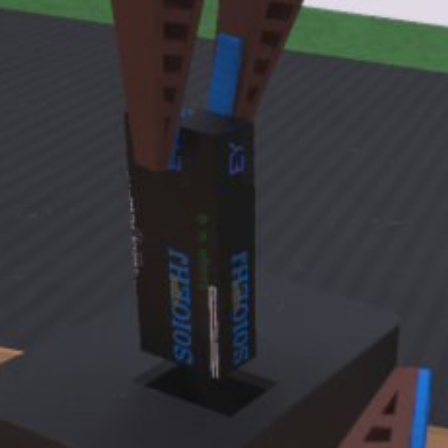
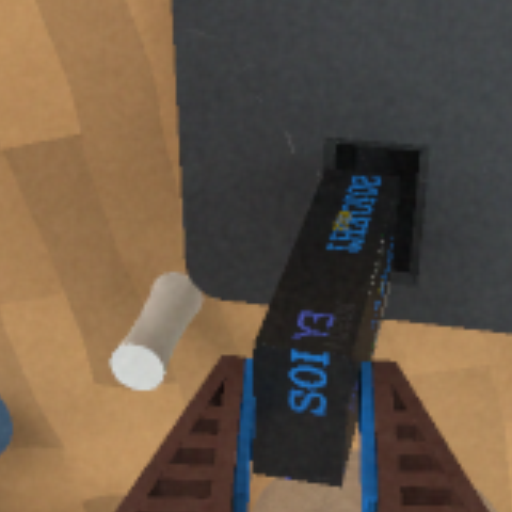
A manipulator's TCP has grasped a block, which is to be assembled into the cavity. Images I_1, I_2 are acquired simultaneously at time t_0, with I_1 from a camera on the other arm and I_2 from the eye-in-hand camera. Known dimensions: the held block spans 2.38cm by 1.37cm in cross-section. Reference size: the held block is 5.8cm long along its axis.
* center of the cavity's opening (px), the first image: (205, 381)
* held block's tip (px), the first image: (198, 353)
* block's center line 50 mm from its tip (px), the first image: (190, 154)
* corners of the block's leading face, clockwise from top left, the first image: (140, 350), (178, 329), (255, 356), (220, 379)
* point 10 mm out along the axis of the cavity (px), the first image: (204, 346)
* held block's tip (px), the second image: (358, 231)
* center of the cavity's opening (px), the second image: (372, 214)
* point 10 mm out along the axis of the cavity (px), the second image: (365, 238)
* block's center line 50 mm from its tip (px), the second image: (310, 384)
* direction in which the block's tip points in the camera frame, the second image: [0.19, -0.57, 0.80]
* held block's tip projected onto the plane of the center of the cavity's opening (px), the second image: (364, 211)
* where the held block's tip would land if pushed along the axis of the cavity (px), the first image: (199, 383)
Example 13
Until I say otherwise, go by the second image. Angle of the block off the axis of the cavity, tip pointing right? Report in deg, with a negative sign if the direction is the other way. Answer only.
0
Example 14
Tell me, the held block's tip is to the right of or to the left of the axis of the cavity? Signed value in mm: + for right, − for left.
-1.6
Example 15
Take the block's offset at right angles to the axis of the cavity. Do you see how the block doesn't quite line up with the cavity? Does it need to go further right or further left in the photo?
It needs to go further right.
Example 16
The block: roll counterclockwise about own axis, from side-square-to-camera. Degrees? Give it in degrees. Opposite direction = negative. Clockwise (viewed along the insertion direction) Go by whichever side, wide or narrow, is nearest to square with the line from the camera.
12
